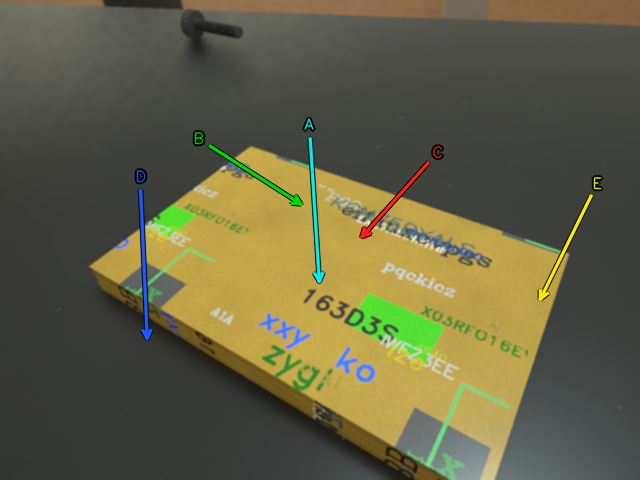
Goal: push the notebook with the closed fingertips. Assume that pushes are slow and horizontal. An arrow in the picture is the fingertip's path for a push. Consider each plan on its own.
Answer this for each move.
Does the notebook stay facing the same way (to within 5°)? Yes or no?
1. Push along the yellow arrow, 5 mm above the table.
No
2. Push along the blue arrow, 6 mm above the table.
No
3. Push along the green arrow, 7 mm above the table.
No
